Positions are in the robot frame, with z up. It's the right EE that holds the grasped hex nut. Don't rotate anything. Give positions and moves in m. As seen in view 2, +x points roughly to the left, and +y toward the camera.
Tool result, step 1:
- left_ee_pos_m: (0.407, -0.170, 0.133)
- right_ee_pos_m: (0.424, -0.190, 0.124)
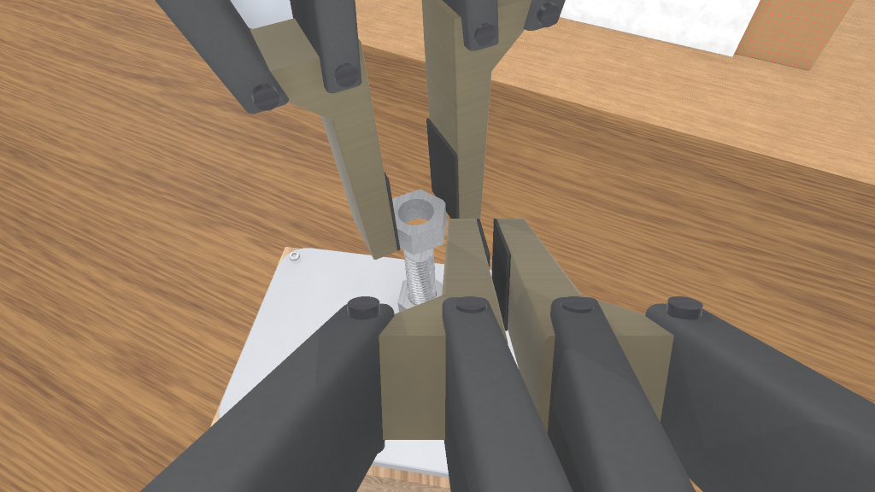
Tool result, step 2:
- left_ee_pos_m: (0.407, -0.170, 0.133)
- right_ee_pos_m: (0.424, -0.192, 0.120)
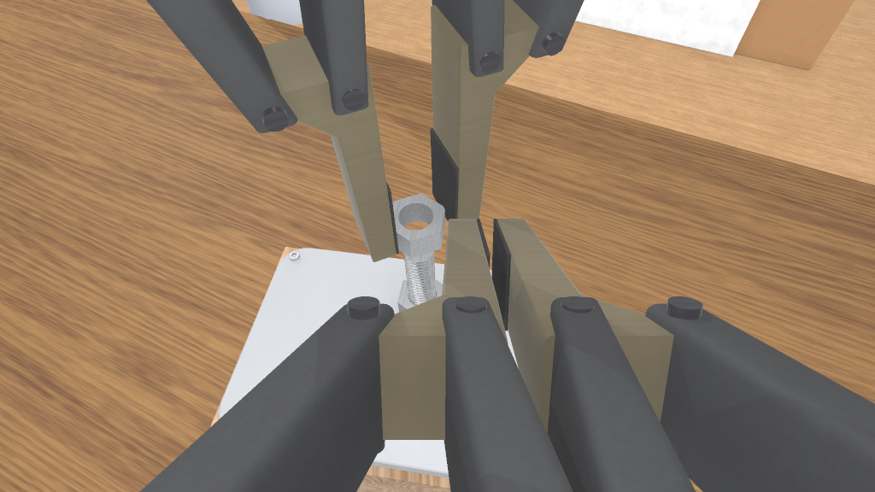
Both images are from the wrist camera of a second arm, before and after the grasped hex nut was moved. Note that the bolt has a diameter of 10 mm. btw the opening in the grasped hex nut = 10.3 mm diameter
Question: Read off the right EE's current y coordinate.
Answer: -0.192 m
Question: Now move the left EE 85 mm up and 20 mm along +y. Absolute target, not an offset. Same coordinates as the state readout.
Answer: (0.407, -0.150, 0.218)
